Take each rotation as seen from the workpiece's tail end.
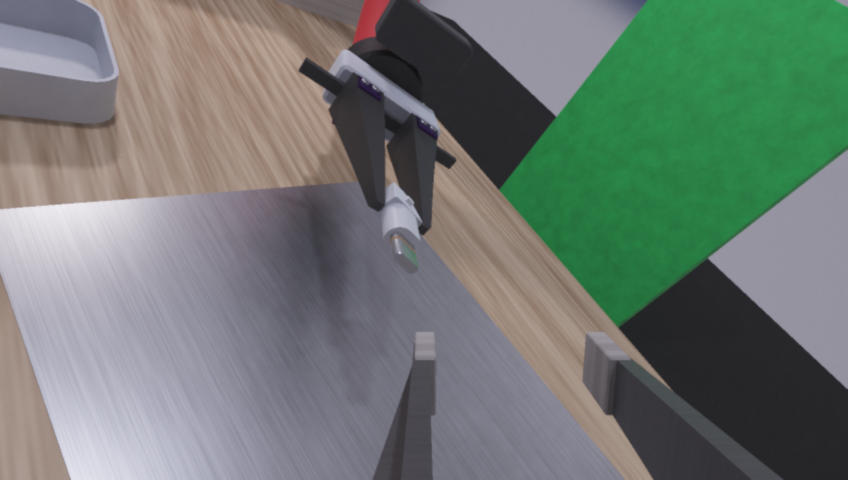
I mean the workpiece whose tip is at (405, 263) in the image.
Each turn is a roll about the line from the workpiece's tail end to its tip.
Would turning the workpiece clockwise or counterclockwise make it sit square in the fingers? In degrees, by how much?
clockwise, 16.3 degrees
